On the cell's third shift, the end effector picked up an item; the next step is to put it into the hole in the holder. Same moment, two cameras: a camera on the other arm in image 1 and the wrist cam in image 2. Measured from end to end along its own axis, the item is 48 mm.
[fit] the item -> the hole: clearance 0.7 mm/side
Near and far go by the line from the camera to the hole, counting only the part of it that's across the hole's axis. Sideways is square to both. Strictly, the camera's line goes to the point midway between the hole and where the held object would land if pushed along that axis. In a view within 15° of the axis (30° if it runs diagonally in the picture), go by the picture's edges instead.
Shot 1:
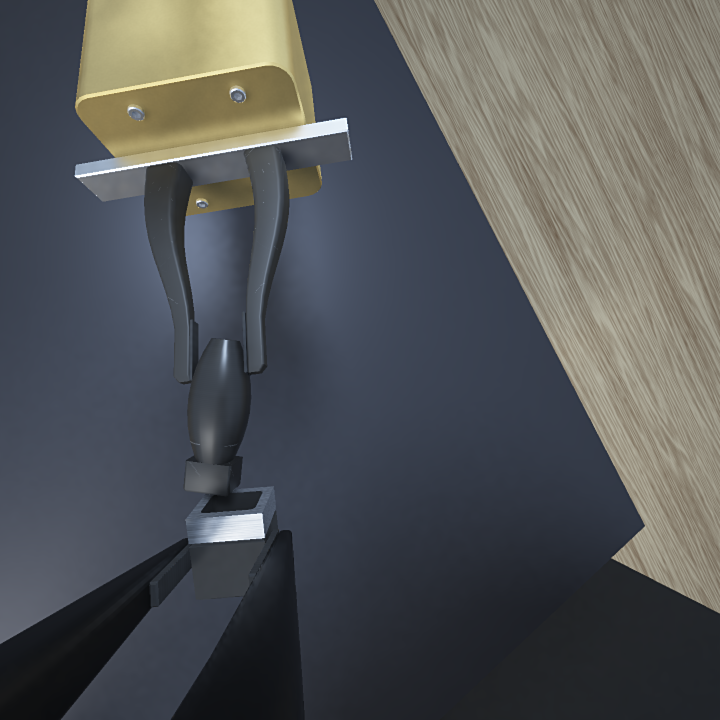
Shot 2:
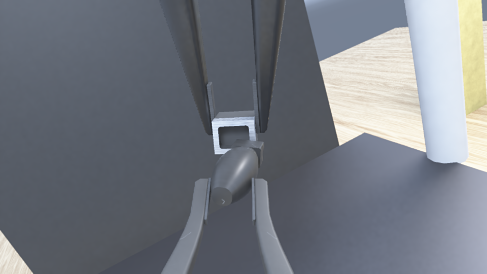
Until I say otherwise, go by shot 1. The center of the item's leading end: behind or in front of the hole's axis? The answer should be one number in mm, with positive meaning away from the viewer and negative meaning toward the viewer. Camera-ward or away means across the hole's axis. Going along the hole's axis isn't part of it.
9
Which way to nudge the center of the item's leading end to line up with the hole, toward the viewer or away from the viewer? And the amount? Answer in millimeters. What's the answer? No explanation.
Toward, 9 mm
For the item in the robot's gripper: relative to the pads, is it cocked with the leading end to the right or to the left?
Left
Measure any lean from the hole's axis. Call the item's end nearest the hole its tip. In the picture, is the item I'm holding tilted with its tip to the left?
Yes
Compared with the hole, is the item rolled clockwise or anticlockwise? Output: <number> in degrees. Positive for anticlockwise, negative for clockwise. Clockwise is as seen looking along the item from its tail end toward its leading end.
-6
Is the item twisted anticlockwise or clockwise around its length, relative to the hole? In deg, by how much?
Clockwise, 6 deg
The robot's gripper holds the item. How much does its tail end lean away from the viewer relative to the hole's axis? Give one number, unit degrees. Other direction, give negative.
0
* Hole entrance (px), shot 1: (233, 501)
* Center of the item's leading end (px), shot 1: (212, 487)
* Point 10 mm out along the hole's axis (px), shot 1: (229, 470)
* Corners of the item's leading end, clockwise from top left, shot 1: (183, 490), (199, 479), (239, 485), (227, 496)
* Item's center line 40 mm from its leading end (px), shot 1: (223, 363)
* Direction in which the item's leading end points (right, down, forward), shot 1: [-0.10, 0.99, 0.05]
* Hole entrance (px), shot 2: (233, 137)
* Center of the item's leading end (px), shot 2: (250, 149)
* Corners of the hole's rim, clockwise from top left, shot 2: (217, 126), (248, 125), (250, 147), (219, 149)
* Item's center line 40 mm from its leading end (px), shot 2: (227, 186)
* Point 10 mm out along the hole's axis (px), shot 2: (231, 142)
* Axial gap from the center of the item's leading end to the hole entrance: 2 mm
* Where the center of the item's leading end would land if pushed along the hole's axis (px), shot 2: (250, 148)
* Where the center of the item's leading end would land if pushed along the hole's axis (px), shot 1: (213, 494)
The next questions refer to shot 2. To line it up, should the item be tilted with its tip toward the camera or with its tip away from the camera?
Tilt it 7° with its tip away from the camera.
